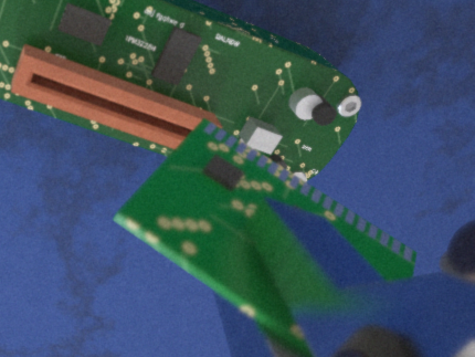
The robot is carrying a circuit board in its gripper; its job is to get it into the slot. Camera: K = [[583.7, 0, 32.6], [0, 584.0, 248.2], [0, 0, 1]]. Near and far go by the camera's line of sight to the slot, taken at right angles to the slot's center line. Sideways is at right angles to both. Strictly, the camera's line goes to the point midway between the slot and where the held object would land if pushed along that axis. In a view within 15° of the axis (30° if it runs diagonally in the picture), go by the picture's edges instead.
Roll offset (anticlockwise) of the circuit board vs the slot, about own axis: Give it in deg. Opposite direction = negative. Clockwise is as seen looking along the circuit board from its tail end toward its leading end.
-1
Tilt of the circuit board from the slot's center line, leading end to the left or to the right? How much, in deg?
27 degrees right
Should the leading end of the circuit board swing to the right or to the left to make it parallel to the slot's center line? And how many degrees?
27 degrees left
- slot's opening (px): (118,109)
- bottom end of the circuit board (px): (303,185)
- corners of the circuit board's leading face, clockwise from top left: (205,117), (416,251), (408,257), (200,125)
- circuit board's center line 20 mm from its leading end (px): (273,247)
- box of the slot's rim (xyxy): [29, 74, 202, 142]
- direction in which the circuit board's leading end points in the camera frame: [0.53, -0.51, 0.68]
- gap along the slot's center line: 36 mm
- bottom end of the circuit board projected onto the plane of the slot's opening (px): (241,101)
